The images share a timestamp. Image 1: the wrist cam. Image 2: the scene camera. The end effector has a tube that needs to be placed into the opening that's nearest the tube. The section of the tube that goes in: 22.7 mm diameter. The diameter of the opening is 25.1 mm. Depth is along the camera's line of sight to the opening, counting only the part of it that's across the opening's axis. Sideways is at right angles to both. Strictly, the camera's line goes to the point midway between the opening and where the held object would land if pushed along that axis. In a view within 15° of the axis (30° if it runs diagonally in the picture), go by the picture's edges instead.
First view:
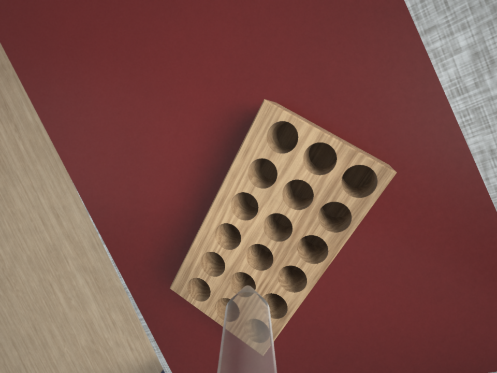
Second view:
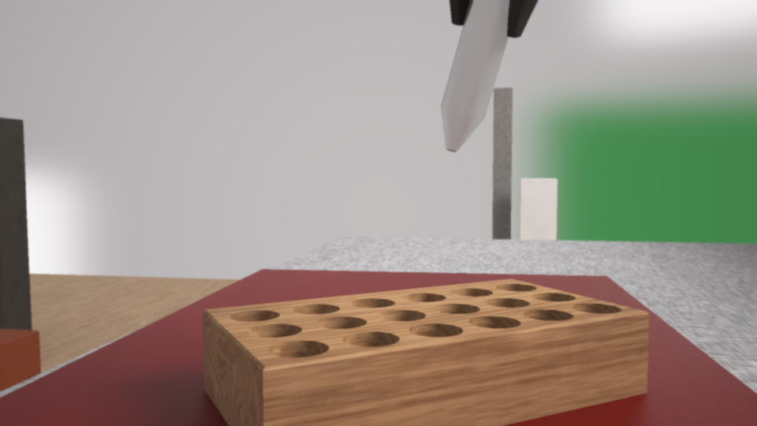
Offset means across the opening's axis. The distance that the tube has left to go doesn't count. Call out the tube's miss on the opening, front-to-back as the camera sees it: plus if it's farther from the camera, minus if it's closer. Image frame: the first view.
+6.8 mm
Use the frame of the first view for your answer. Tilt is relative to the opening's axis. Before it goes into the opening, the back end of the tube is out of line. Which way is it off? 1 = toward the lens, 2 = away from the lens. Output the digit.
1
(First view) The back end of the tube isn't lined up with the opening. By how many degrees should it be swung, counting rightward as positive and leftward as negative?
-16°
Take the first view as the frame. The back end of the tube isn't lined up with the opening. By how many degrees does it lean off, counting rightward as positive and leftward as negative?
+16°
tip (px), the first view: [247, 289]
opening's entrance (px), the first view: [277, 227]
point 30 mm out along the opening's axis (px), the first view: [268, 241]
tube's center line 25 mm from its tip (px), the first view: [247, 318]
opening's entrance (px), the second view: [456, 308]
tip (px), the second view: [451, 150]
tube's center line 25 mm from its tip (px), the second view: [465, 102]
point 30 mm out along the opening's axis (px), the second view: [456, 252]
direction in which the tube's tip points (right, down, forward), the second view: [-0.25, 0.94, 0.24]
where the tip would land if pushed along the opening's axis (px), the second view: [450, 311]
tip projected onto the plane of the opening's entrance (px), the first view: [278, 236]
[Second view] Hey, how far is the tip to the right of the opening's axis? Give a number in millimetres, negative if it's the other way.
-3.0
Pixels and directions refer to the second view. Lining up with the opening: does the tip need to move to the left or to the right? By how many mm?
3.0 mm right
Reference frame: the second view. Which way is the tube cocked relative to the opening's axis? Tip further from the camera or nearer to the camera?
further
